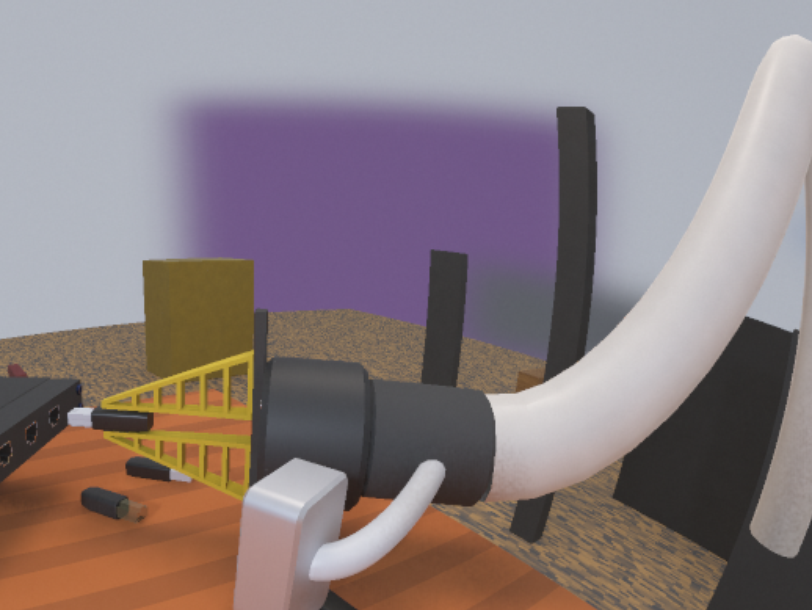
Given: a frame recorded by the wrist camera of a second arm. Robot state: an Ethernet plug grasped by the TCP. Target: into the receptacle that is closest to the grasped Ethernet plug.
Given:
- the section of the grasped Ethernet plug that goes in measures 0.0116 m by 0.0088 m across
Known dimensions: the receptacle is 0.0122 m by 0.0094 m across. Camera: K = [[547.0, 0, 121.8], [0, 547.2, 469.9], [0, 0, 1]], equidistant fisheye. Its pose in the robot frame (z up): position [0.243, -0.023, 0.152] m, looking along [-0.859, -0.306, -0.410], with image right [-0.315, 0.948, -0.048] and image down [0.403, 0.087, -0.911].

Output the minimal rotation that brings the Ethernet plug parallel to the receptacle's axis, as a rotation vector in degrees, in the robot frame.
[0, 0, 0]
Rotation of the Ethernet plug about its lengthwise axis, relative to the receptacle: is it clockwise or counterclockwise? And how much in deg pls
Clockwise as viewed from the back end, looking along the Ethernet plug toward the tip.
Can't tell exactly from this view: somewhere between 11 deg clockwise and 27 deg counterclockwise. A closer look or another angle would help.
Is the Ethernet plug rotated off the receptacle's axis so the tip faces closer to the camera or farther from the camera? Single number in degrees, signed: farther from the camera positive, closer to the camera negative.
0
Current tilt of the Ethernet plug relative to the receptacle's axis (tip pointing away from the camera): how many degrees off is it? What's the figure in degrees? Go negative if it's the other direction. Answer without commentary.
0
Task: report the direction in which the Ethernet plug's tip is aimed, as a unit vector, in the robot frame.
[0.00, -1.00, 0.00]
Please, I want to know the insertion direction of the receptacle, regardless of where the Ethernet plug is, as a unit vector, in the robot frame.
[0.00, -1.00, 0.00]
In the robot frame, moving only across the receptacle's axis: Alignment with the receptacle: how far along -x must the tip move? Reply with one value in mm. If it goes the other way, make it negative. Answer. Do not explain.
0.2
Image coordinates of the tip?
[71, 415]
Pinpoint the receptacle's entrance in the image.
[54, 414]
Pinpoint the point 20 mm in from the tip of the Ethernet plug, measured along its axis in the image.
[103, 417]
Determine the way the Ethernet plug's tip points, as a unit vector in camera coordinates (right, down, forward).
[-0.95, -0.09, 0.31]
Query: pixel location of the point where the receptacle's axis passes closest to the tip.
[71, 415]
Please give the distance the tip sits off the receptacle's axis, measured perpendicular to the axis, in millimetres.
0.3
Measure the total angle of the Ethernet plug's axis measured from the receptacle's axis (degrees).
0
